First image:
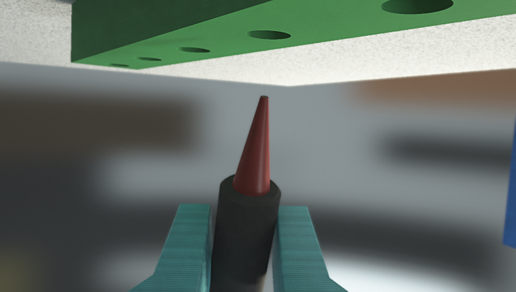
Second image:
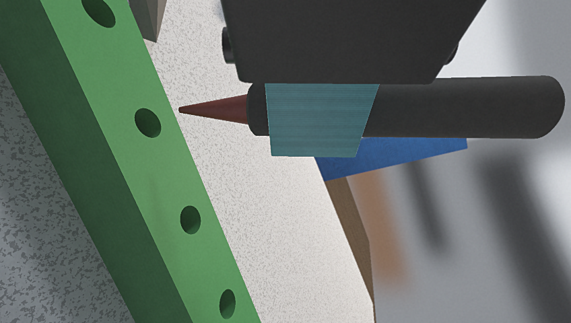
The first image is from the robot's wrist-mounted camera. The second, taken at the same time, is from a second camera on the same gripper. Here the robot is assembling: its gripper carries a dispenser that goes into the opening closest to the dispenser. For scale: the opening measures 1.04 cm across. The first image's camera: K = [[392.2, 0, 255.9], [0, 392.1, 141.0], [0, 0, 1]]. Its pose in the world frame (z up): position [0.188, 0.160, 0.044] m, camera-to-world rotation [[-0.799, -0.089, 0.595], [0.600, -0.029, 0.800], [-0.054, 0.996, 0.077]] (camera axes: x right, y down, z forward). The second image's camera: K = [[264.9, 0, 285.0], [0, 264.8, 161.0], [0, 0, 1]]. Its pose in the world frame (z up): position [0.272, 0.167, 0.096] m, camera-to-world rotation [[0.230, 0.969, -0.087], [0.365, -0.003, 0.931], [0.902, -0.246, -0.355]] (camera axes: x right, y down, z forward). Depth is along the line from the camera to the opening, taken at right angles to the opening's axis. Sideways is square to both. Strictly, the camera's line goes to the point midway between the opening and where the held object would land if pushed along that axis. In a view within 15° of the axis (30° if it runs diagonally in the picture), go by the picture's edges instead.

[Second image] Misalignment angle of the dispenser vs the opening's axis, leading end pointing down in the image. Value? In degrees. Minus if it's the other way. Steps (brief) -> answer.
Leading end at (180, 109)
50 mm back along its center line: (340, 109)
If it were straight, that would be at (331, 47)
The difference has a component of 62.6 px down in the image
At about 3.78 px/mm, that's 62.6 / 3.78 = 16.6 mm
Its tail end leans asin(16.6 / 50) = 19° that way, so its leading end points up in the image
Answer: -19
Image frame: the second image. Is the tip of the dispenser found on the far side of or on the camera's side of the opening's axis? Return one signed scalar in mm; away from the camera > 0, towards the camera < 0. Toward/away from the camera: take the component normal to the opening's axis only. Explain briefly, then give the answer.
The second image: leading end at (180, 109), opening at (148, 123)
The first image: leading end at (264, 96), opening at (268, 35)
Let g be the gap along the axis, d the offset away from the second image's camera, and s the offset downward in the second image
s ≈ 0.0 mm
In the second image it looks 10.1 mm out along the axis: 0.72 g + 0.69 d = 10.1
In the first image it looks -0.1 mm across the axis (right is positive): 0.87 d - 0.49 s = -0.1
Solving: g = 14.1 mm, d = -0.1 mm
Answer: -0.1
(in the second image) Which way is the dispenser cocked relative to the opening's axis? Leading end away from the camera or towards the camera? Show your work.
If it were straight, the dispenser would be seen about 53° from end-on
It's seen about 59° from end-on
Its tail end leans 59 - 53 = 6° away from the camera, so its leading end points towards the camera
Answer: towards
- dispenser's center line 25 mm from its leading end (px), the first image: (250, 189)
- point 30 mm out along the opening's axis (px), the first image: (260, 165)
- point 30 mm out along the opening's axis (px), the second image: (221, 92)
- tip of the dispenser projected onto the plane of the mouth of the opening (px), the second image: (148, 123)
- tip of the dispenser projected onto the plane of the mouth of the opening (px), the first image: (267, 35)
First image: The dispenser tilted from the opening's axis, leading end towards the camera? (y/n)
yes
